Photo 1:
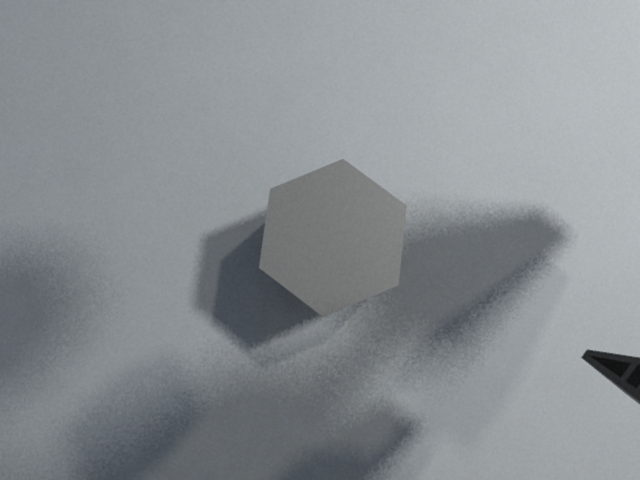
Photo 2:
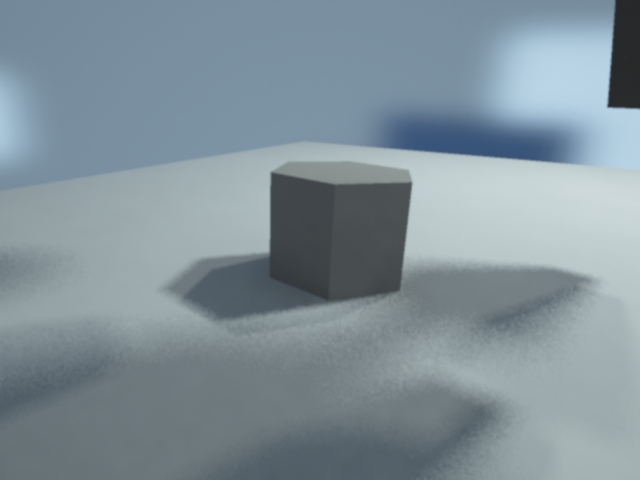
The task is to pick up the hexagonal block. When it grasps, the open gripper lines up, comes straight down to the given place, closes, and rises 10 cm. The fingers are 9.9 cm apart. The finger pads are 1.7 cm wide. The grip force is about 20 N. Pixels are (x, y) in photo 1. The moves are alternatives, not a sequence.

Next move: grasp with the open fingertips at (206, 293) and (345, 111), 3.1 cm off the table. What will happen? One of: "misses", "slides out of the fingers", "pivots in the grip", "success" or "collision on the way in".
slides out of the fingers

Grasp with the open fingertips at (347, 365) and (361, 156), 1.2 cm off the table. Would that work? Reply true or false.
true

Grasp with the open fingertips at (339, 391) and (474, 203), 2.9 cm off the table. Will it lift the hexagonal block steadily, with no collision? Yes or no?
No

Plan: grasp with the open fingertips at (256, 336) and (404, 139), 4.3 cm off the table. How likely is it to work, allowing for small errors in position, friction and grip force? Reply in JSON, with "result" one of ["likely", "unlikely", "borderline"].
{"result": "borderline"}

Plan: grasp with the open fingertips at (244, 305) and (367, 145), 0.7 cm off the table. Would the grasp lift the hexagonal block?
Yes.

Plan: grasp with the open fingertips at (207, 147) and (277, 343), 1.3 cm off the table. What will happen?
A finger catches its edge, and pushes it aside.

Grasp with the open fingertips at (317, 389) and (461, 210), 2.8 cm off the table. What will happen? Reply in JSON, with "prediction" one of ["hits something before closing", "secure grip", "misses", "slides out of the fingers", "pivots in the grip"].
{"prediction": "slides out of the fingers"}

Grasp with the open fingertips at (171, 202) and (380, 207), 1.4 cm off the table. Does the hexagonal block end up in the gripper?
No.

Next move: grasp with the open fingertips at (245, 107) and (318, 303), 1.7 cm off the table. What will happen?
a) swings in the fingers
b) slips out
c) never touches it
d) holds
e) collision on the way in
e
